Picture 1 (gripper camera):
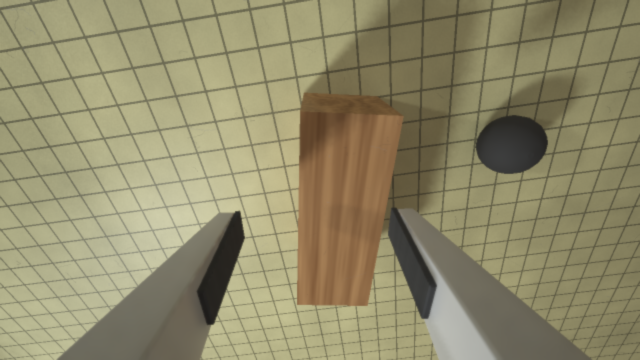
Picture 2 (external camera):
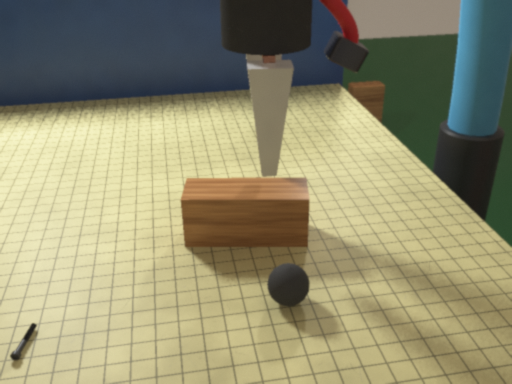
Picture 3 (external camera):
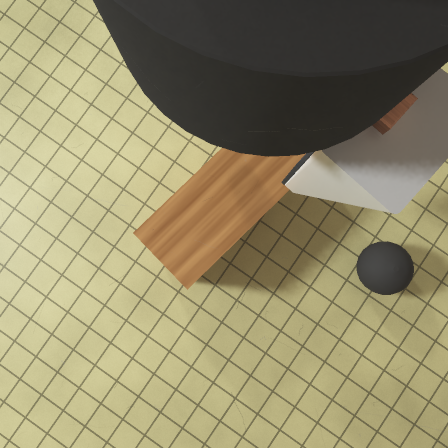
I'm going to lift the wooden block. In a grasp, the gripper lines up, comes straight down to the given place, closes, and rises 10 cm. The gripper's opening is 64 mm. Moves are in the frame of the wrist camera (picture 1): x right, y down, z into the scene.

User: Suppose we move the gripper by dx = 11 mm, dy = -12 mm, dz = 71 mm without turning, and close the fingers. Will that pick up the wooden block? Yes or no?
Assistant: Yes

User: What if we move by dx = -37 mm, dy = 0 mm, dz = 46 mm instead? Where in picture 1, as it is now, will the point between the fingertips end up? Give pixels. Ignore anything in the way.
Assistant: (257, 210)

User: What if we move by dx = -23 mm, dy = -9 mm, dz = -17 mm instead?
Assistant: (253, 205)
